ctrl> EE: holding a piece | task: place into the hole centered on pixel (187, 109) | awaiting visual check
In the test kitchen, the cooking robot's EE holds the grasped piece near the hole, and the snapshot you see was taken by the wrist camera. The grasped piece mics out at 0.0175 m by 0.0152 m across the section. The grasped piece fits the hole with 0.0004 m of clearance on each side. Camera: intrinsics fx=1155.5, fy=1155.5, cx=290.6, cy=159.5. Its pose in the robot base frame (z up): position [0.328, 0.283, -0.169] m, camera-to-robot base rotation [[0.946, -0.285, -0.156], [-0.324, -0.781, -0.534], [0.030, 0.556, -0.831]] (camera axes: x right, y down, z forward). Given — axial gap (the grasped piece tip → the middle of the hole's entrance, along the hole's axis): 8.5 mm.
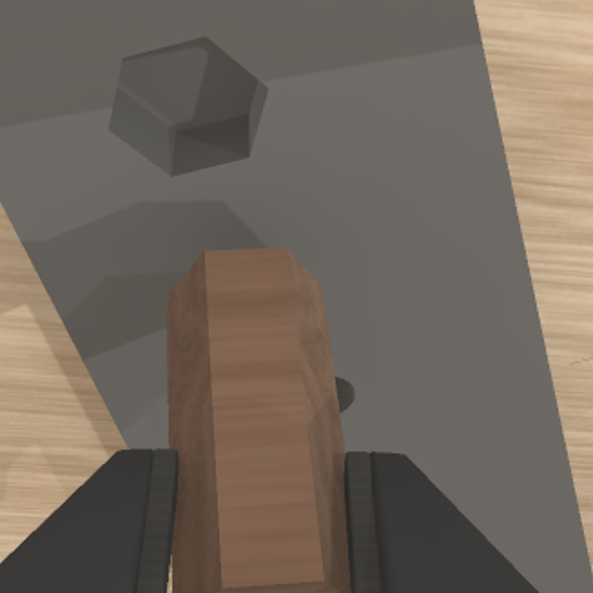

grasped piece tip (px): (244, 292)
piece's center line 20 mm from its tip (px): (257, 453)
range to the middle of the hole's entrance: 12.6 cm
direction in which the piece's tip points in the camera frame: [-0.09, -0.73, 0.68]
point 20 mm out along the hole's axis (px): (178, 219)
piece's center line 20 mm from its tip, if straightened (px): (244, 426)
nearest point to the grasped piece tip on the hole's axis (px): (184, 152)
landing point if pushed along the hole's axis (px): (244, 245)

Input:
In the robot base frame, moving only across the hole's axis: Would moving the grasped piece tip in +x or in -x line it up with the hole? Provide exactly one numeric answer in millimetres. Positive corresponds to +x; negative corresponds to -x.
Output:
0.6

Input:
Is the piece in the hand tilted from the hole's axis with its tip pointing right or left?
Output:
left

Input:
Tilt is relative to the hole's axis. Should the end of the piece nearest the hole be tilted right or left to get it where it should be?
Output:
right

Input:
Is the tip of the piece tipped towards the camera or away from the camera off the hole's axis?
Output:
towards

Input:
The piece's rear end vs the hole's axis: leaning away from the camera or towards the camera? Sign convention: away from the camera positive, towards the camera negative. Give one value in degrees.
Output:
13

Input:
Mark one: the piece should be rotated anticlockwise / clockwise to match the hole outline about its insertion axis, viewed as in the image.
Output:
anticlockwise

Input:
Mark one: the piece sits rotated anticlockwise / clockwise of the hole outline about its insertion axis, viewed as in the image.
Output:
clockwise

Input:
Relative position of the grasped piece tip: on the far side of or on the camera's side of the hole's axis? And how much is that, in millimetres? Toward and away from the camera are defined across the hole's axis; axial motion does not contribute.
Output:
18.3 mm to the far side

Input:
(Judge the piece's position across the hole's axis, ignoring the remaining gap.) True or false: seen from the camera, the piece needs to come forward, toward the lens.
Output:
True

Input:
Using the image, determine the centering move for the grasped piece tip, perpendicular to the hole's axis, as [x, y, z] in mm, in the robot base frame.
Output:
[0.6, 19.6, 0.0]

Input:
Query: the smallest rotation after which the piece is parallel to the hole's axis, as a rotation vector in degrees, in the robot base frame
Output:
[-13, 1, 0]

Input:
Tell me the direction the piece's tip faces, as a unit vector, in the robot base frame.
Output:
[0.01, 0.23, -0.97]
